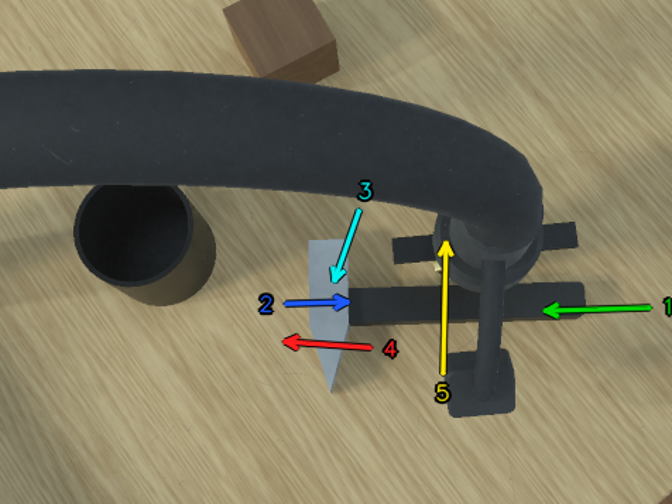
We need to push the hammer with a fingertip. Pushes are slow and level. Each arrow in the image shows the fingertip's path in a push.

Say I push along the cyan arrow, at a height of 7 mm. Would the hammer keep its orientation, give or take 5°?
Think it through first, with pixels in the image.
The push goes from (359, 210) to (334, 280).
In the image, it goes mostly down.
The center of mass is at (342, 302).
The push's line passes left of the center of mass.
Pushing down, left of the center of mass, turns it counterclockwise.
Answer: No.
